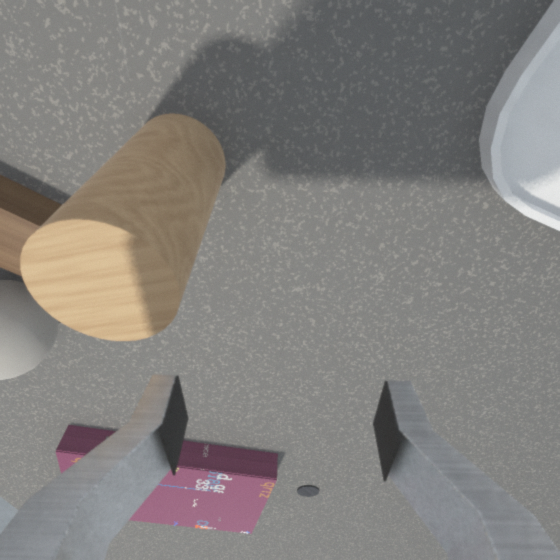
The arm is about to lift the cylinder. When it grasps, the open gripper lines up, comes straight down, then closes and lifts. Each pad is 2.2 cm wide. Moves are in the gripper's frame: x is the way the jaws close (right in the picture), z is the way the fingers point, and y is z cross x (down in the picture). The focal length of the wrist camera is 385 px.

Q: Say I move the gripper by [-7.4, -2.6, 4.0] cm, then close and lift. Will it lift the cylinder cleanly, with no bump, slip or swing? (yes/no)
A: no
